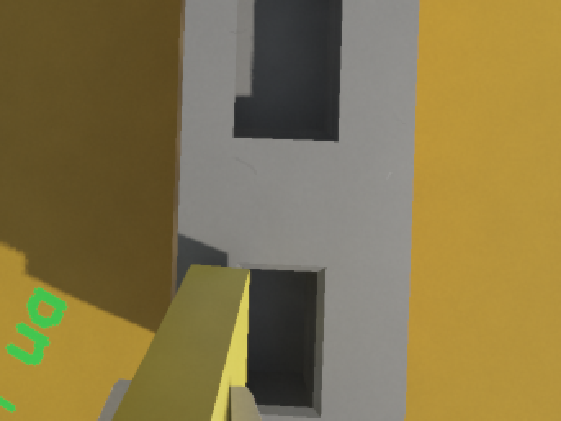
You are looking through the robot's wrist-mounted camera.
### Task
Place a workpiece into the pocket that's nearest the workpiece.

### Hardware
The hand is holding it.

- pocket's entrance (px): [278, 340]
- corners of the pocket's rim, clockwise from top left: [243, 270], [318, 273], [313, 410], [239, 406]
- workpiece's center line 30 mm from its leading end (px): [193, 408]
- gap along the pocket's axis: 2 mm
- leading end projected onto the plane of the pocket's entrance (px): [218, 320]
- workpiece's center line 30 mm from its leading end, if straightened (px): [225, 412]
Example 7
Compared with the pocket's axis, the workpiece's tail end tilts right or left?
left
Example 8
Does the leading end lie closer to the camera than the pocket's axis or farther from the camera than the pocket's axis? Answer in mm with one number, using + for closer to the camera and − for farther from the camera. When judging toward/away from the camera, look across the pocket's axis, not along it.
4
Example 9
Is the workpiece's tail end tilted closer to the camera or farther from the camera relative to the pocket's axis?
closer
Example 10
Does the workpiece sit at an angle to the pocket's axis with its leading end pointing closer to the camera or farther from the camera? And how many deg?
farther, 2°
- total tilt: 7°
